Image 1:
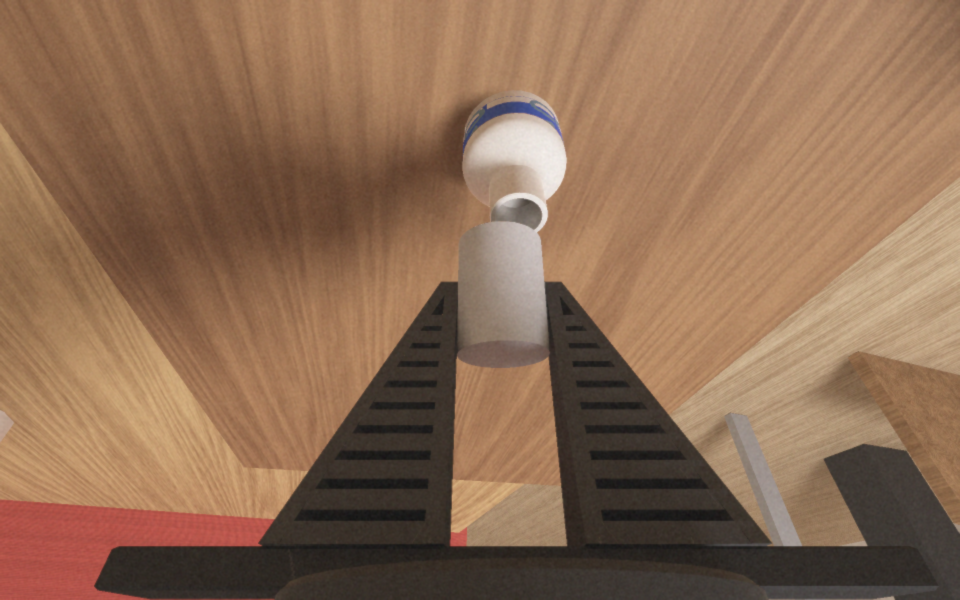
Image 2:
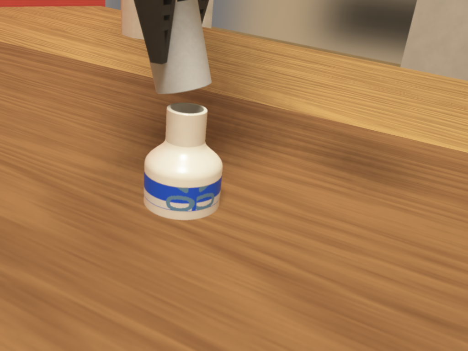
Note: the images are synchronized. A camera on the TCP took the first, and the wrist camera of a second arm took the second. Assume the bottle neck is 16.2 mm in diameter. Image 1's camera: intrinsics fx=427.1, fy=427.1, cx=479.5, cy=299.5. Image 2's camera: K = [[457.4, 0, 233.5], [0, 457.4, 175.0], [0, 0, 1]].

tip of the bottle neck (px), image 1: (518, 217)
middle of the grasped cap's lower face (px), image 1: (499, 244)
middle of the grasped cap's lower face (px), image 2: (184, 87)
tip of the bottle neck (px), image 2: (187, 108)
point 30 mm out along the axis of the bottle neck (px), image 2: (191, 29)
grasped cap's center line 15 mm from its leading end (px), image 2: (176, 49)
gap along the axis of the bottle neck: 6.6 mm
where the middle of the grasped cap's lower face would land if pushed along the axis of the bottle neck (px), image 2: (183, 103)
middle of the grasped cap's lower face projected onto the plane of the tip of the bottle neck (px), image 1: (498, 228)
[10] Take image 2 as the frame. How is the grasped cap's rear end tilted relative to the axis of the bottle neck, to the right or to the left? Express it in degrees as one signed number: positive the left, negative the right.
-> 14
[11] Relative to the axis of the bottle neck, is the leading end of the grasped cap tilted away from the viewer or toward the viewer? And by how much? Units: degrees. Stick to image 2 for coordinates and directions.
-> 5° toward
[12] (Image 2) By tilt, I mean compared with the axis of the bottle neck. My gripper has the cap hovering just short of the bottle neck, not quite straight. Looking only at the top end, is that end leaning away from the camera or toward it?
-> Away from the camera.
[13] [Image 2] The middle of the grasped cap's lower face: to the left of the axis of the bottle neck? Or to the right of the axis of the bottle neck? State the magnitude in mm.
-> 1.8 mm left
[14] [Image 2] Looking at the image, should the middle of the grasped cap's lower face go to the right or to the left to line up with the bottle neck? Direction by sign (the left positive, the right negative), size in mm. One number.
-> -1.8
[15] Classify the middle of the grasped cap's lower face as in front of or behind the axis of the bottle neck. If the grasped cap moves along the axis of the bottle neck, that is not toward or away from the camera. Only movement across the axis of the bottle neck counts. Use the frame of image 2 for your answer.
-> behind
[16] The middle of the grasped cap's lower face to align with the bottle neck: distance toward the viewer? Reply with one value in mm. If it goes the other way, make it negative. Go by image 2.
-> 6.4
